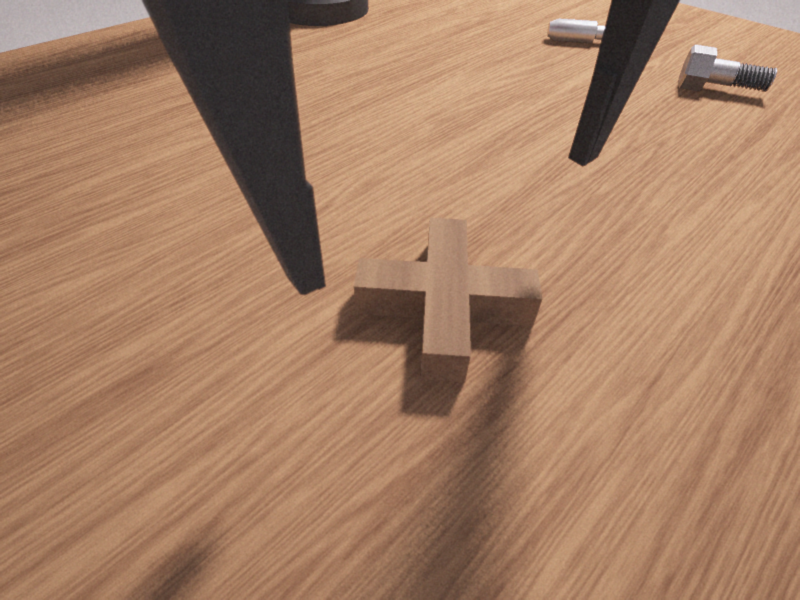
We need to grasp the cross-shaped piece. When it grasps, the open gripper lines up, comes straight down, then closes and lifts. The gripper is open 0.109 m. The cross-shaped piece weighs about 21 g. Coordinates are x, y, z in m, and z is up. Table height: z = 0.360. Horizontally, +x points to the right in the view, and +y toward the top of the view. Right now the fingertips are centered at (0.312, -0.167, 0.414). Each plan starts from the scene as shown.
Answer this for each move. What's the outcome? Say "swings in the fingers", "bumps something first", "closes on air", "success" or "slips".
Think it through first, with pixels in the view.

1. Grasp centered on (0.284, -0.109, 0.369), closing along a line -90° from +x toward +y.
Open fingertips: (380, 298) and (387, 153)
Their height above the table: 0.009 m
Way in: a finger hits the cross-shaped piece at (388, 286).
Answer: bumps something first

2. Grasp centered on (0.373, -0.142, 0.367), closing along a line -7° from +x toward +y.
Open fingertips: (460, 255) and (714, 279)
Their height above the table: 0.007 m
Way in: a finger hits the cross-shaped piece at (457, 246).
Answer: bumps something first

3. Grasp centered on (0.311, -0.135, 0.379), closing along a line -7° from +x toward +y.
Open fingertips: (319, 222) and (574, 245)
Their height above the table: 0.019 m
Way in: clear.
Between the pads: nothing. They close 0.003 m short of it.
Answer: closes on air
